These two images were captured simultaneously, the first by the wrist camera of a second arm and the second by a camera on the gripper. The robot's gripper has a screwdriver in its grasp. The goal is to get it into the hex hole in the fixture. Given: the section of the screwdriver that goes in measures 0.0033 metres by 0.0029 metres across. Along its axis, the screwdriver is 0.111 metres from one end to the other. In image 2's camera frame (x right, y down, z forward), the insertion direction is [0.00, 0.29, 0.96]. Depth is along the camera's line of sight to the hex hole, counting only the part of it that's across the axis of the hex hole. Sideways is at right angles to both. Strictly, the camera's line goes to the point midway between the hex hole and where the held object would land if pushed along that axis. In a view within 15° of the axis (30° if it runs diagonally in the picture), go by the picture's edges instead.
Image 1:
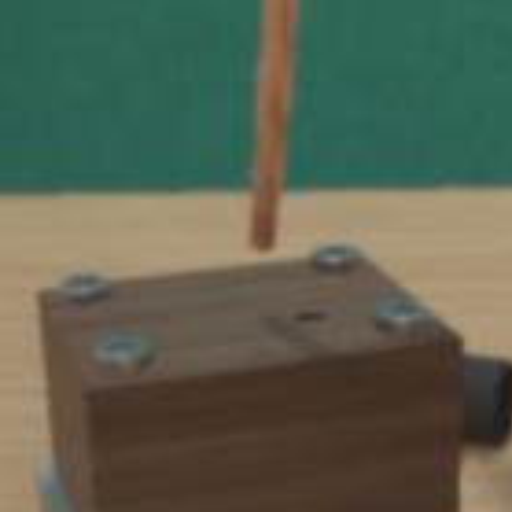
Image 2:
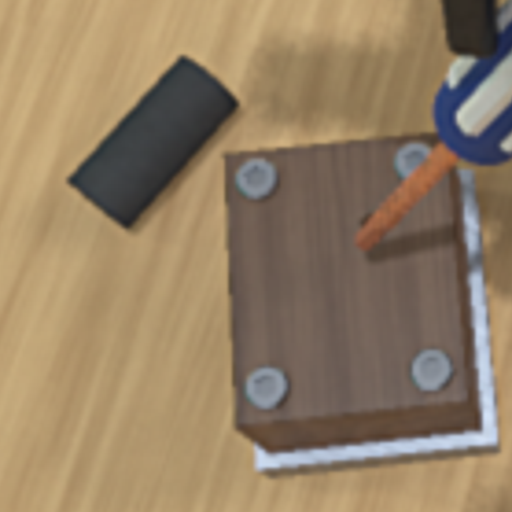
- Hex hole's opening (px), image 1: (308, 315)
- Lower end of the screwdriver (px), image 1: (262, 245)
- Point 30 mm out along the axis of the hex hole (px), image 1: (303, 62)
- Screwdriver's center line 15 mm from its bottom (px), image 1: (270, 139)
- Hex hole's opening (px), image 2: (373, 225)
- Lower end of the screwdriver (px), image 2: (364, 241)
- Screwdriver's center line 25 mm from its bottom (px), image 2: (413, 189)
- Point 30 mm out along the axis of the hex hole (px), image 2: (342, 161)
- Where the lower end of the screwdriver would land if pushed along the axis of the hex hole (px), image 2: (372, 258)
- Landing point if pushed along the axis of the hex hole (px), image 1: (264, 319)
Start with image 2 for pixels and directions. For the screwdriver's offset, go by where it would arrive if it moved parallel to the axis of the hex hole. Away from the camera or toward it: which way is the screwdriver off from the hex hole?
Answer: toward
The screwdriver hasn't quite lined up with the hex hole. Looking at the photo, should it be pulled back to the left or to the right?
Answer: It should be pulled back to the right.
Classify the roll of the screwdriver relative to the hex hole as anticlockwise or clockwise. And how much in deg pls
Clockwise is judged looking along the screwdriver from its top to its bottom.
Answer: Can't tell exactly from this view: probably between 24.0° clockwise and 16.0° anticlockwise. A closer look or another angle would help.
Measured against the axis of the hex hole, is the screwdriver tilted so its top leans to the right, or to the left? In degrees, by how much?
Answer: 21.6° right
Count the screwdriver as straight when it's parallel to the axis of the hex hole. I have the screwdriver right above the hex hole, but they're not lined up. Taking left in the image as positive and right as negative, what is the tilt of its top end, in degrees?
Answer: -21.6°
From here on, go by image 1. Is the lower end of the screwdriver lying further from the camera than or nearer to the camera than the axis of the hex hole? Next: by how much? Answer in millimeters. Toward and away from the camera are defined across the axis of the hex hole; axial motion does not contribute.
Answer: 1.1 mm nearer
